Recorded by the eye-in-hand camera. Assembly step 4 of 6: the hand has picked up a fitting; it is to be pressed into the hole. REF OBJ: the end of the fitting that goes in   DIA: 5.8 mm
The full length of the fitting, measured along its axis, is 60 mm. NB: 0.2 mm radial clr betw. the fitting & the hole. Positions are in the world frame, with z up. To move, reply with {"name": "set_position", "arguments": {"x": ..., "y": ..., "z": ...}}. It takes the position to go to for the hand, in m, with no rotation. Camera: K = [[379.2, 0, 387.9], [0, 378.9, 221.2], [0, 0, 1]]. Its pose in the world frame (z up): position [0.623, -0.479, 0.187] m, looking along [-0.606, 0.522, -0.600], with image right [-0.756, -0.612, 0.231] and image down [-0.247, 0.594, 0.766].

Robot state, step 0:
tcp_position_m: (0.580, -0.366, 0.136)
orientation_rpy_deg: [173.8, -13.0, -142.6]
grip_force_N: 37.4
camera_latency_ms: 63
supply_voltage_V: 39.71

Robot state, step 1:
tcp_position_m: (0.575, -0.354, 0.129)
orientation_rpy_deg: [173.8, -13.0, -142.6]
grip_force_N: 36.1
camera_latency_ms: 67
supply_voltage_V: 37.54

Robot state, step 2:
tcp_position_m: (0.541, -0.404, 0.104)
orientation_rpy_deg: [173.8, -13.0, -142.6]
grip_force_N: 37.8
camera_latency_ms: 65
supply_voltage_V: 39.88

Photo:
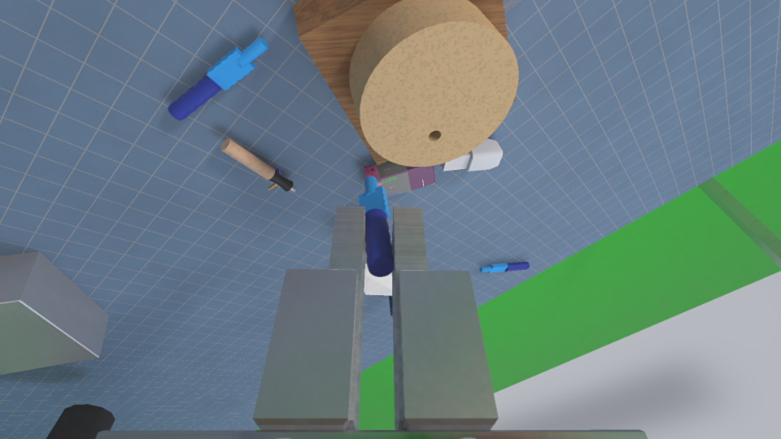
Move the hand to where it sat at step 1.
{"name": "set_position", "arguments": {"x": 0.575, "y": -0.354, "z": 0.129}}
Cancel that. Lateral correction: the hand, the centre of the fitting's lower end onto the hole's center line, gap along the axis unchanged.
{"name": "set_position", "arguments": {"x": 0.522, "y": -0.433, "z": 0.104}}
